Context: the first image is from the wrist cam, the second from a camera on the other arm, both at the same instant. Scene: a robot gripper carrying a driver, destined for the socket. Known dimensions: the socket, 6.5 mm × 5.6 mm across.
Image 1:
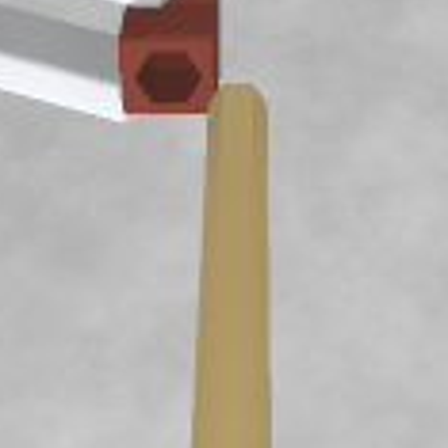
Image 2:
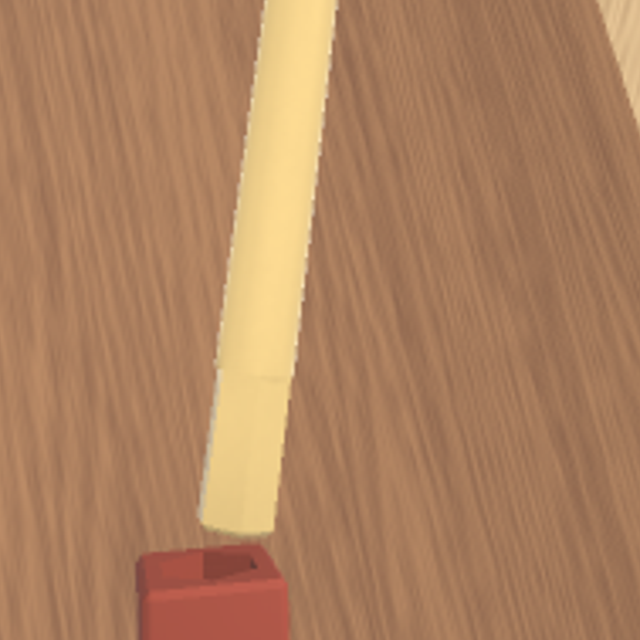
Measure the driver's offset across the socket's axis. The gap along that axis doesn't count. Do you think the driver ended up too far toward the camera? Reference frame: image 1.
No
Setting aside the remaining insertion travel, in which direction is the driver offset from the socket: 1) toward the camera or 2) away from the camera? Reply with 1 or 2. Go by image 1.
2
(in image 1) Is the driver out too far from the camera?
Yes
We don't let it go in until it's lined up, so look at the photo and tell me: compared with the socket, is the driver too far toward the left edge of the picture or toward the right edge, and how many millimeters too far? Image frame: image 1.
Toward the right edge, 6.6 mm
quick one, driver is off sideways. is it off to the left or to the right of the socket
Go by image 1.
to the right
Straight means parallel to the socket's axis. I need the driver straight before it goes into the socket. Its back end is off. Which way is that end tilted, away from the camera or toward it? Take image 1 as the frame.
Away from the camera.
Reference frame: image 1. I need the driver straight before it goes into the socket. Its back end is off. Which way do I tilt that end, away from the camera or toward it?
Toward the camera.
